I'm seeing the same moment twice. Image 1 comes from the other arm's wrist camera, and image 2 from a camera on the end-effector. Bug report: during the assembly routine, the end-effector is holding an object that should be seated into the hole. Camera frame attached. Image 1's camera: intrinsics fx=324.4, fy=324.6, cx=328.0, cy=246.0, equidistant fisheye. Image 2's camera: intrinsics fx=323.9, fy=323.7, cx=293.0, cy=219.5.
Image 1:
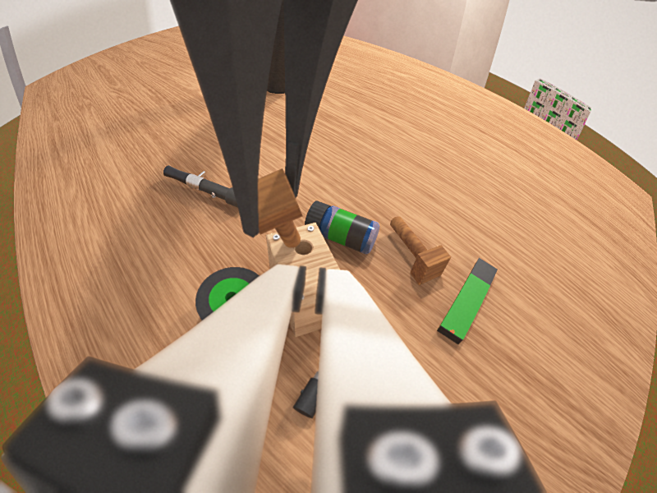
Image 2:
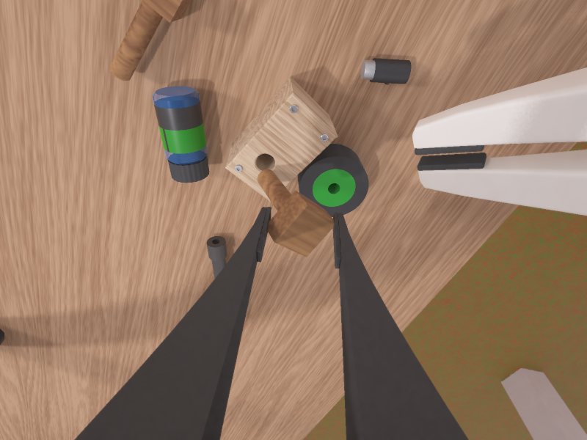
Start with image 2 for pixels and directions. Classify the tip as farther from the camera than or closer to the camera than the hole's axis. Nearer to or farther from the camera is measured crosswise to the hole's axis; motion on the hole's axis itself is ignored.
Farther
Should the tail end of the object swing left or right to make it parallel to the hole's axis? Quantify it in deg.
21° left
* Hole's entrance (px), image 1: (303,247)
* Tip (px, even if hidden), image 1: (292,240)
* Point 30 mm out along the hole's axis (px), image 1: (303,211)
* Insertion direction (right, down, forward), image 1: [-0.07, 0.65, 0.76]
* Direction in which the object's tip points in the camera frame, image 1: [0.11, 0.37, 0.92]
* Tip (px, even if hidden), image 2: (265,176)
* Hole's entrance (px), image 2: (265,163)
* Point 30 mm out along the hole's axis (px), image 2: (263,189)
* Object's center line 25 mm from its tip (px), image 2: (281,198)
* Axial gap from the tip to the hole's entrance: 0.0016 m
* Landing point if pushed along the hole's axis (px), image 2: (265,175)
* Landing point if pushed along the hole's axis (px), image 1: (292,242)
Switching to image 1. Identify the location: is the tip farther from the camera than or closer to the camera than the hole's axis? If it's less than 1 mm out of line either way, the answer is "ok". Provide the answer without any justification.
Farther
